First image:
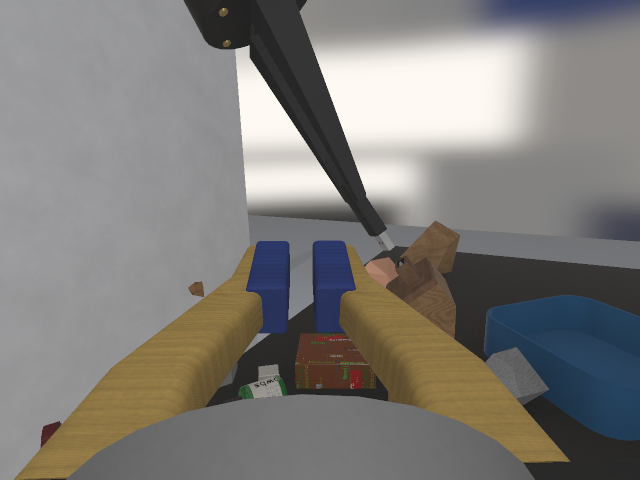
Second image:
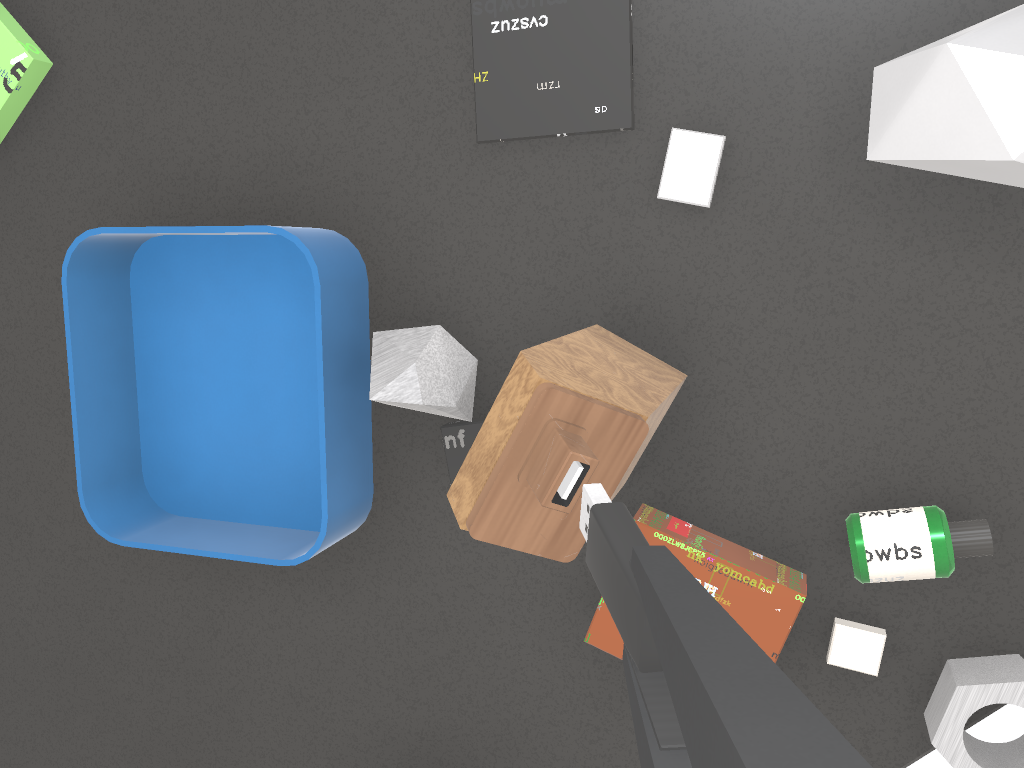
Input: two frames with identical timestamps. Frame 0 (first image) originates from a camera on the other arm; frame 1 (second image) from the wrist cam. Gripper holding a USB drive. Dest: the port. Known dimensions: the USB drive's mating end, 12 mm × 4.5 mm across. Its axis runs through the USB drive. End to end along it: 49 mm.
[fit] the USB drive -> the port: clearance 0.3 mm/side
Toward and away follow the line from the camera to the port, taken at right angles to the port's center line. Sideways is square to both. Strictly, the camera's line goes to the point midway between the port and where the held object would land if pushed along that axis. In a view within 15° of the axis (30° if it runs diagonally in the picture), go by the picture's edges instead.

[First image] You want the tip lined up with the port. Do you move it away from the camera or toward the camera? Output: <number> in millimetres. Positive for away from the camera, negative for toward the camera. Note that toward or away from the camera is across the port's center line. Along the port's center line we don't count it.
1.3
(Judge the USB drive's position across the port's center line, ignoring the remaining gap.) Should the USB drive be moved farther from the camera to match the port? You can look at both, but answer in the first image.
Yes
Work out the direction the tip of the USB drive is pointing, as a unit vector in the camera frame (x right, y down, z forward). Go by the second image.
[-0.20, -0.39, 0.90]
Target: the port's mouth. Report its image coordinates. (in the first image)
[400, 262]
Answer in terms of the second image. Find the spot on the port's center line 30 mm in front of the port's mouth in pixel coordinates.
[617, 555]
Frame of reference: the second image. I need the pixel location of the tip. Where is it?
[589, 505]
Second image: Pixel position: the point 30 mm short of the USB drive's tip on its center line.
[630, 580]
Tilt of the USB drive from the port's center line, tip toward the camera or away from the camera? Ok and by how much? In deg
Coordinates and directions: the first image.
away, 1°
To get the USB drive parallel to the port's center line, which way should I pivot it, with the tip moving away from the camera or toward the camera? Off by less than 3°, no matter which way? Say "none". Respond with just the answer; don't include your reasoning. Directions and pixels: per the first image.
none
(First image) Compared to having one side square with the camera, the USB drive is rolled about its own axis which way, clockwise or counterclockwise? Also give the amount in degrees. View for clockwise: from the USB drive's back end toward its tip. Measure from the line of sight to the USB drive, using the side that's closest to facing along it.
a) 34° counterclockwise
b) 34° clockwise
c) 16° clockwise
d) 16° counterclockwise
d
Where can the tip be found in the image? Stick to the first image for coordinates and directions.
[388, 248]
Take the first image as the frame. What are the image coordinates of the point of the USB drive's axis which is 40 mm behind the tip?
[353, 195]
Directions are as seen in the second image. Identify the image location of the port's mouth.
[570, 484]
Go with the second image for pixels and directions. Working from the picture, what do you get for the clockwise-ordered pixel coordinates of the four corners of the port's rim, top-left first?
[573, 460], [591, 465], [567, 507], [550, 502]
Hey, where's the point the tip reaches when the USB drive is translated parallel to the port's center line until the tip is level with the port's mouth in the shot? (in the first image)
[400, 263]
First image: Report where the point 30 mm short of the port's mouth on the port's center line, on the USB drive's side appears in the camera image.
[370, 225]
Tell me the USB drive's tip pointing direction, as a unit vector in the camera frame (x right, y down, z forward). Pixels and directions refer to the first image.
[0.56, 0.82, 0.10]
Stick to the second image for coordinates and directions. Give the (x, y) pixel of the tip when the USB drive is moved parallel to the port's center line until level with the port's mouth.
[573, 479]
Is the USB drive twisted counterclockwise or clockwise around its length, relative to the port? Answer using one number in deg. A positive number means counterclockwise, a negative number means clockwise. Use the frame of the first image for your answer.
24
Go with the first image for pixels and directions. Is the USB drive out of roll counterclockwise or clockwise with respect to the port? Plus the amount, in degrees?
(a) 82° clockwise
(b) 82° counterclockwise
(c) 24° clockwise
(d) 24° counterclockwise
d
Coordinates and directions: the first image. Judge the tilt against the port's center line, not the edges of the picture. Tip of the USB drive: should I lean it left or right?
Right.
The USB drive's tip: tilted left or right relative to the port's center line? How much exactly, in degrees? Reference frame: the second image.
right, 3°
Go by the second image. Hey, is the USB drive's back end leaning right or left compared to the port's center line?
left
